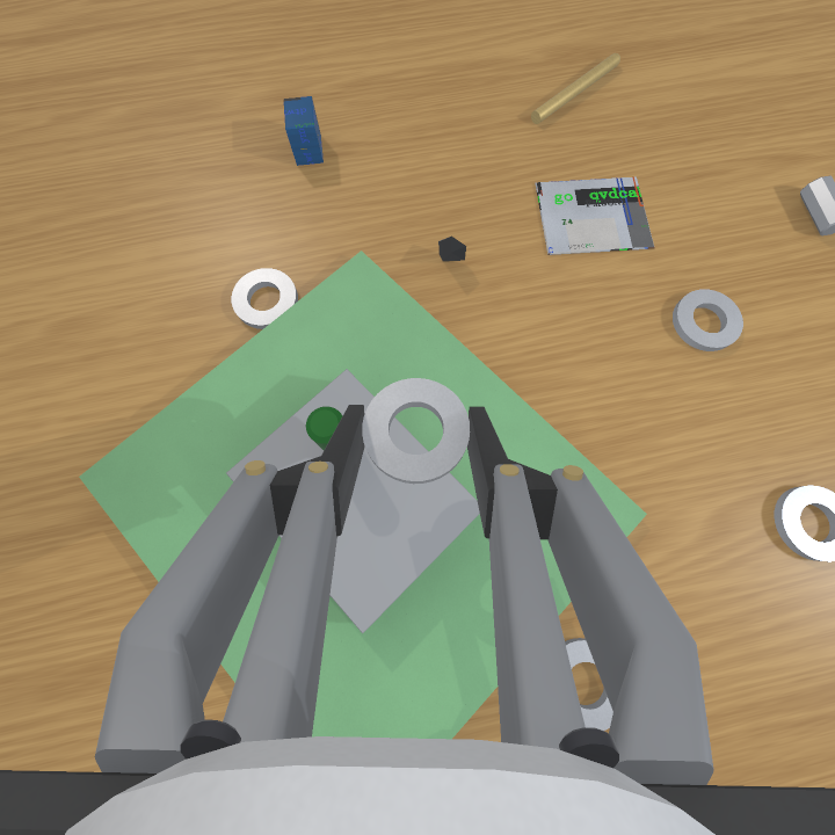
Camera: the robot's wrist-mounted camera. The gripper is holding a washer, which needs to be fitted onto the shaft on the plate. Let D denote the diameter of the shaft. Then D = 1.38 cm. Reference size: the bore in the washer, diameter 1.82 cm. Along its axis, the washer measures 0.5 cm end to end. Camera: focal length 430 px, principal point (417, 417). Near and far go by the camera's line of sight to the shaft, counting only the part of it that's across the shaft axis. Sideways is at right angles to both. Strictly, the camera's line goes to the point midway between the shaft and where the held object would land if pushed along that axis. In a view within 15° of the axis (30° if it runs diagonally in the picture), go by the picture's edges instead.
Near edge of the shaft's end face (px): (328, 435)
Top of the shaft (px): (324, 423)
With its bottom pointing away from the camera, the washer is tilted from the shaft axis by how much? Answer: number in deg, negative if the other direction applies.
-3
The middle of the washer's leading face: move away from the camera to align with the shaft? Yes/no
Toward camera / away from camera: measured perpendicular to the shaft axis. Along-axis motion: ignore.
Yes
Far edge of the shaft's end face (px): (319, 411)
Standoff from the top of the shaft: 5.1 mm
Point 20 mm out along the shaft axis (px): (310, 406)
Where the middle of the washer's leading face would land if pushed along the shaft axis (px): (416, 435)
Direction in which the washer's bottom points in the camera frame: [0.00, 0.32, 0.95]
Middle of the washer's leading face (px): (416, 432)
